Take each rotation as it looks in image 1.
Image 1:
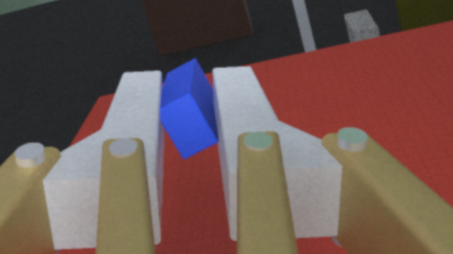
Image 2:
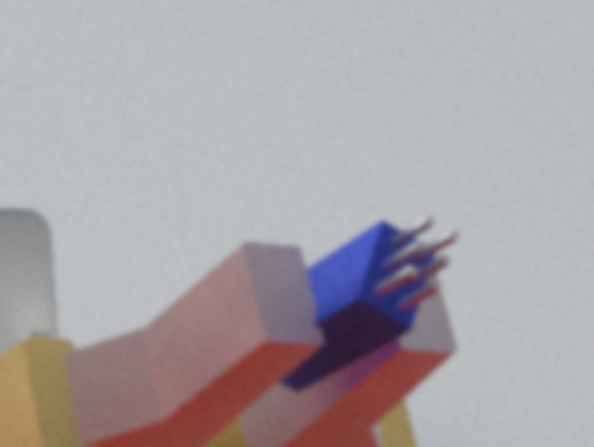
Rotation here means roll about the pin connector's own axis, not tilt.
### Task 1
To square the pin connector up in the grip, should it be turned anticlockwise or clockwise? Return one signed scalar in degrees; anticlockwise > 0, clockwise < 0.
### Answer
-26.9

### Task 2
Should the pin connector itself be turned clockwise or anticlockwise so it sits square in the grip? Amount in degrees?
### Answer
26.9 deg clockwise

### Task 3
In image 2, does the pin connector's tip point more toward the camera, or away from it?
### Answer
Toward
